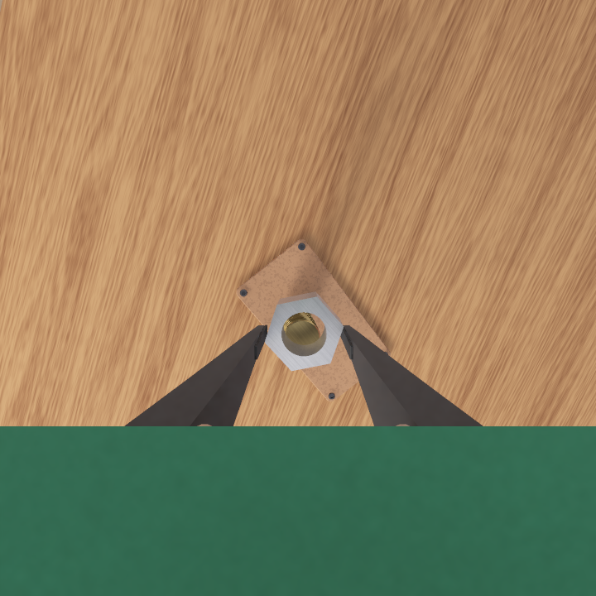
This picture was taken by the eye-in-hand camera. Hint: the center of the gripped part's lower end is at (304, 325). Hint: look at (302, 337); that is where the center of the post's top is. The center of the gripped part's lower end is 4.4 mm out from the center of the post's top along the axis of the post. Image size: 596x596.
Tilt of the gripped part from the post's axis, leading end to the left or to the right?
right
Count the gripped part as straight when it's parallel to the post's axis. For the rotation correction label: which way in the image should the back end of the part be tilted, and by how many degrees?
Right, 5.3°
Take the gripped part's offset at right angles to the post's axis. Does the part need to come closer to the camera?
No.
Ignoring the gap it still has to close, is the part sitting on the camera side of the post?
Yes
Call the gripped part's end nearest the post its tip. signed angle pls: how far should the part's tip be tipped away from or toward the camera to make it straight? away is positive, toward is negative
-4.6°
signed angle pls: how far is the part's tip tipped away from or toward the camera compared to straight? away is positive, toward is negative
+4.6°
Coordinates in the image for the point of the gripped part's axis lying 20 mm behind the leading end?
(304, 334)
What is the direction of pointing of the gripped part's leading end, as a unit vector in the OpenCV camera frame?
[0.00, -0.14, 0.99]
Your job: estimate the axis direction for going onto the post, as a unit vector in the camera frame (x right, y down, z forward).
[-0.11, -0.19, 0.98]
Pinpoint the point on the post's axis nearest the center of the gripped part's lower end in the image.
(302, 340)
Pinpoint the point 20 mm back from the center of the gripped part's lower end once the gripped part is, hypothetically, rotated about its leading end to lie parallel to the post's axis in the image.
(308, 335)
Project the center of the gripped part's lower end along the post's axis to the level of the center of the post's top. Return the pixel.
(303, 323)
